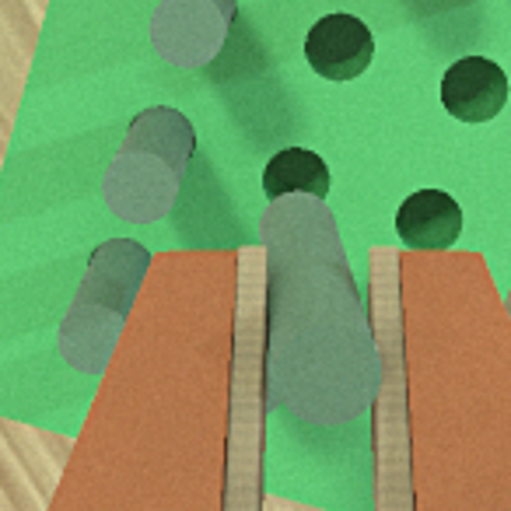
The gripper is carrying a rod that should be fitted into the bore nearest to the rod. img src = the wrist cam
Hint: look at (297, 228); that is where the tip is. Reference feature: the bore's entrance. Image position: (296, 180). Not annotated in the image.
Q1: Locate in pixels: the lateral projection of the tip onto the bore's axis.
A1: (298, 248)

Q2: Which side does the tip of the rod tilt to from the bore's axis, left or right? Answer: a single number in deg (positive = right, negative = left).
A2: -2.6

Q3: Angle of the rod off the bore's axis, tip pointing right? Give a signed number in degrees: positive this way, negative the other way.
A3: -2.6

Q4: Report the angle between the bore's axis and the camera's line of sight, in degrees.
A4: 12.6

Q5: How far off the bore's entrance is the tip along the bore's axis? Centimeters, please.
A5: Can't tell exactly from nearly end-on: about 1.90 to 3.50 cm. A look from the side would help.

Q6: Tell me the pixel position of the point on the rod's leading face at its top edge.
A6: (297, 191)

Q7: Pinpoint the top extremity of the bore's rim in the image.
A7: (296, 147)

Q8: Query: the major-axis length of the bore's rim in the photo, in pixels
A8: 68

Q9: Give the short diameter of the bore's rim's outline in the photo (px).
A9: 66

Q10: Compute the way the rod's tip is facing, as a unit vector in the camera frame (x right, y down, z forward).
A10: [-0.07, -0.20, 0.98]

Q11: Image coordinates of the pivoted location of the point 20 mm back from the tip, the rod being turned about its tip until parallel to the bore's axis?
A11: (299, 298)

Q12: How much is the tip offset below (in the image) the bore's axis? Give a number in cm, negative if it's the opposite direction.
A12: -0.18

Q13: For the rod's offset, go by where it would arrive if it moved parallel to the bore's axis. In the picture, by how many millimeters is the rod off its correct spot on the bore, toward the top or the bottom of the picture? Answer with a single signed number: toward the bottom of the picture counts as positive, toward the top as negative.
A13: -1.8 mm

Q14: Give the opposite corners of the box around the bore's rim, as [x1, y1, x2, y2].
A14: [262, 147, 330, 213]

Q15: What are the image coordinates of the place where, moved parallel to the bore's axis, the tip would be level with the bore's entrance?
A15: (295, 163)
